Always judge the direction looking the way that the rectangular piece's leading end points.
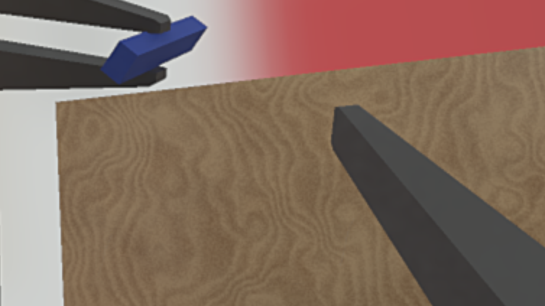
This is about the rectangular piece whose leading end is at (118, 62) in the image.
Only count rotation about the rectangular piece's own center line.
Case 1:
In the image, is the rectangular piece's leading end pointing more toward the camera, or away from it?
toward
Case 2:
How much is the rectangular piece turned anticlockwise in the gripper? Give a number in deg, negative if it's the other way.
30
